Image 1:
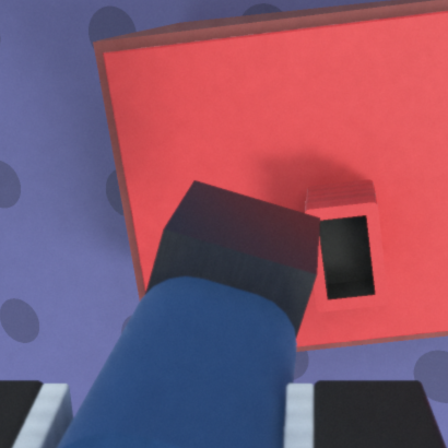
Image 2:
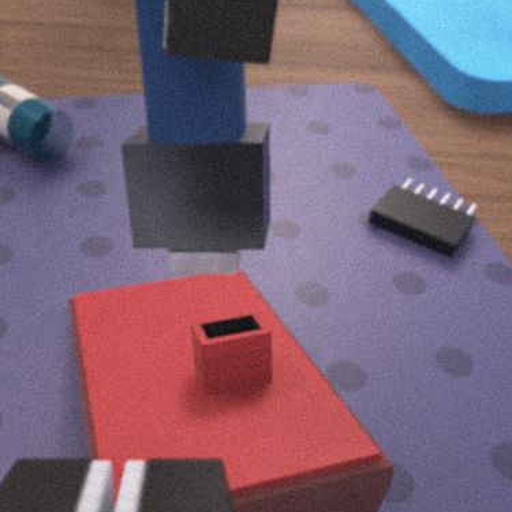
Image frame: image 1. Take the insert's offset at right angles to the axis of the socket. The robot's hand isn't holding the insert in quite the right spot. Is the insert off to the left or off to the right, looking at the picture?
It's off to the left.
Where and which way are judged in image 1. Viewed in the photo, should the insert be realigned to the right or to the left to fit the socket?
Right
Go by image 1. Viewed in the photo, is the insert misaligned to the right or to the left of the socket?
Left
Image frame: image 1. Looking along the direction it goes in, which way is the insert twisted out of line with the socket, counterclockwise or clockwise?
It's twisted 24° clockwise out of line.
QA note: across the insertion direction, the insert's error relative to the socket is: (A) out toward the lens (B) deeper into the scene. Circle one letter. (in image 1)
A
